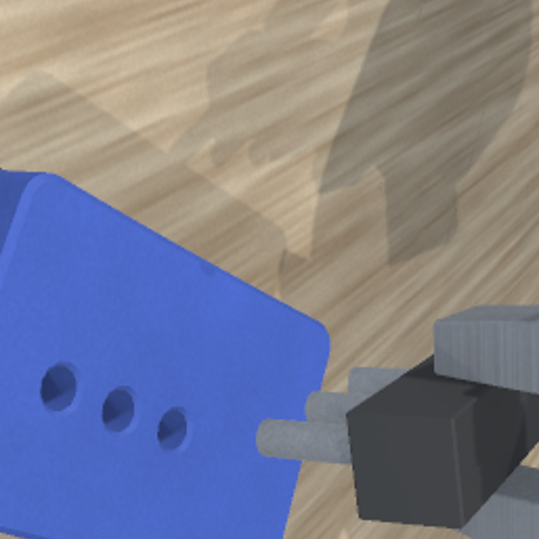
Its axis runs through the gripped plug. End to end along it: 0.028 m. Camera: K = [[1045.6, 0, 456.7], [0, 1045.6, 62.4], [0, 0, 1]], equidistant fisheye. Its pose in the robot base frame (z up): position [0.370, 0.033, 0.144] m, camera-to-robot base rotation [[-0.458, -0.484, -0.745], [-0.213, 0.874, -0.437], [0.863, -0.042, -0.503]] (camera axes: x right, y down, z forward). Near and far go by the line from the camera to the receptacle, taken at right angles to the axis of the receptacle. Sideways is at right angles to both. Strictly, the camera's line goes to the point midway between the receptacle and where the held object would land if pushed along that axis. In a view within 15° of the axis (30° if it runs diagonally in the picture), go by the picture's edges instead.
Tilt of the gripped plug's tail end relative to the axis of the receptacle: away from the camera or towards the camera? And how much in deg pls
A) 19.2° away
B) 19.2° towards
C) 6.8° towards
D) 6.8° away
D
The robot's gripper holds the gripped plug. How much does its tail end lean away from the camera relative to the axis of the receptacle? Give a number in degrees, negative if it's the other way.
6.8
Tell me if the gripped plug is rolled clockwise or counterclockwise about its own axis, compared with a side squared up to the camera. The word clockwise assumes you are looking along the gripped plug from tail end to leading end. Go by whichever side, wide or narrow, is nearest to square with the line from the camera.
counterclockwise
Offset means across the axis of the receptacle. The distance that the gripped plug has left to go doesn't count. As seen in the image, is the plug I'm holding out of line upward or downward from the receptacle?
upward
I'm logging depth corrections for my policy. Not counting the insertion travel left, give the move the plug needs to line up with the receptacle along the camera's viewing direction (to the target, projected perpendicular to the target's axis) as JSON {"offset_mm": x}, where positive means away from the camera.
{"offset_mm": -5.5}
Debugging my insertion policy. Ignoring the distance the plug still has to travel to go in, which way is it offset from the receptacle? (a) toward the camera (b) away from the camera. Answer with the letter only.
b
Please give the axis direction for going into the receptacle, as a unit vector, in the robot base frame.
[0.00, 0.00, -1.00]
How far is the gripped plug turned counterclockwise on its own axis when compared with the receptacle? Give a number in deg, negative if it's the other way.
30.5
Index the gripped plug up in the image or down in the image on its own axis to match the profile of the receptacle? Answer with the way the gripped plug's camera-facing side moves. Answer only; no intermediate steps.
up
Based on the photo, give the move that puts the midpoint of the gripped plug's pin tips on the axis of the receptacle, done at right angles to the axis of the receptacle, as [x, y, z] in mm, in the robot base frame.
[4.9, 6.9, 0.0]
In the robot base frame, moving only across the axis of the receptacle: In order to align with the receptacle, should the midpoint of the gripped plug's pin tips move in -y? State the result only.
no
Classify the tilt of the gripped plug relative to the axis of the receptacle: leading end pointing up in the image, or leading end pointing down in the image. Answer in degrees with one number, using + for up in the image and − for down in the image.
-5.8
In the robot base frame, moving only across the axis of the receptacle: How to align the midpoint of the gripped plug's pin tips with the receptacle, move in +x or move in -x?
+x
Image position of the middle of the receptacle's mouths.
(121, 411)
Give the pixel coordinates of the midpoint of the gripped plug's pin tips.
(314, 408)
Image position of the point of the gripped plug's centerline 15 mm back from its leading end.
(417, 414)
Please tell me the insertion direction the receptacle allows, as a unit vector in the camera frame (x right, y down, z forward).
[-0.86, 0.04, 0.50]
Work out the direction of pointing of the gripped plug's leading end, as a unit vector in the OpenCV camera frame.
[-0.93, 0.09, 0.37]
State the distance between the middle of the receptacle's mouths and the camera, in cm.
15.7 cm
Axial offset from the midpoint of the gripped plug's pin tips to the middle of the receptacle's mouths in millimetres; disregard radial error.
30.1 mm
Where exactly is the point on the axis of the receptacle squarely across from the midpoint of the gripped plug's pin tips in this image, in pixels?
(279, 450)
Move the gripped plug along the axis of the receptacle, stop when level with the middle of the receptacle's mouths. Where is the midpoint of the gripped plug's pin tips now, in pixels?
(156, 376)
